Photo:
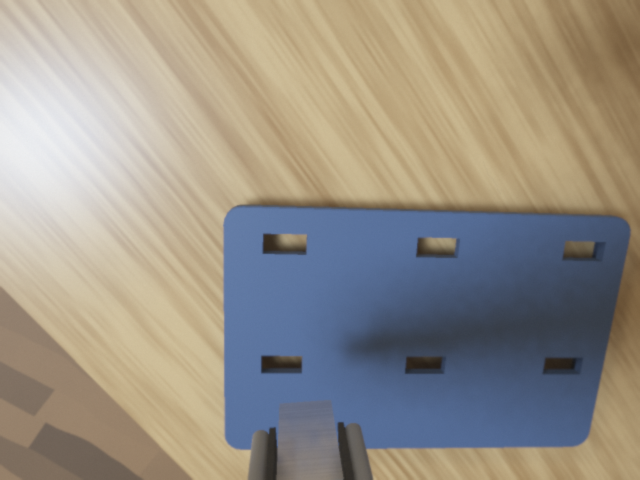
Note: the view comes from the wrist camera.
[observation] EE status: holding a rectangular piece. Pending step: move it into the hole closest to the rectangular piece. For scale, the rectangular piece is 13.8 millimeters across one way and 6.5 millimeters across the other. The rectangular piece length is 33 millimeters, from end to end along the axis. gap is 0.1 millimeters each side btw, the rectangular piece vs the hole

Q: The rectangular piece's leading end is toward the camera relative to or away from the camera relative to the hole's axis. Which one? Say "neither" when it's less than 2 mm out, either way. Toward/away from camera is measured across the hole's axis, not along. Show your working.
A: Tip at (305, 411), hole at (281, 364)
Gap along the axis ≈ 35.4 mm
Pushed straight in, it lands at (301, 350)
Its miss has a component of 13.8 px toward the camera
Scale that way ≈ 2.68 px/mm
Offset = 13.8 / 2.68 = 5.1 mm
Answer: Toward
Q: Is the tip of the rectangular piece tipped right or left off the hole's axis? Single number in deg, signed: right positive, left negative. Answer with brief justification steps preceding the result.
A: Tip at (305, 411)
20 mm back along its center line: (308, 458)
If it were straight, that would be at (309, 462)
The difference has a component of 0.8 px left
At about 4.34 px/mm, that's 0.8 / 4.34 = 0.2 mm
Its rear end leans asin(0.2 / 20) = 1° that way, so its tip points right
Answer: 1
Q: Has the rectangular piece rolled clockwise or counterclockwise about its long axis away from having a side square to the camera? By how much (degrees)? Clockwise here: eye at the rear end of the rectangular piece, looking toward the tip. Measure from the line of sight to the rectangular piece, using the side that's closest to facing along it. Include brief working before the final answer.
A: Across its tip, its midline runs from (281, 413) to (329, 409)
Square to the camera, that would run from (281, 413) to (329, 409)
So it's rolled about 0°
Answer: 0°
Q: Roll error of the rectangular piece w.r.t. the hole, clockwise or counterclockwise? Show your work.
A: Across its tip, its midline runs from (281, 413) to (329, 409)
Matched to the hole, that would run from (281, 411) to (329, 411)
So it's rolled about 5° counterclockwise
Answer: Counterclockwise
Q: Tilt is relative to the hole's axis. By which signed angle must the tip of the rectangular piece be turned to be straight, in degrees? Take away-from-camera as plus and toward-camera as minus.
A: -3°
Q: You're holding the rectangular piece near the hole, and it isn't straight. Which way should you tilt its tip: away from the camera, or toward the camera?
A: toward
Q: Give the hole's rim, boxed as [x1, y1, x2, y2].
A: [260, 355, 302, 373]
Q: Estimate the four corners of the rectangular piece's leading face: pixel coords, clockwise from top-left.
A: (281, 404), (329, 400), (330, 419), (282, 422)
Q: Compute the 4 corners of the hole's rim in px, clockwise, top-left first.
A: (261, 355), (302, 355), (302, 373), (260, 373)
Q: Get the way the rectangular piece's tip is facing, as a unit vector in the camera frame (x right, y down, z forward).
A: [-0.06, -0.21, 0.98]
